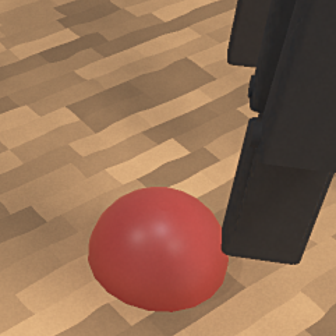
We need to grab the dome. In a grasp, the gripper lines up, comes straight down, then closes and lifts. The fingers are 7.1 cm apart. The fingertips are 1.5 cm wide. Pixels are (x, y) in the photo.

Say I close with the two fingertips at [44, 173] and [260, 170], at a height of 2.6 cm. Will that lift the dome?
No
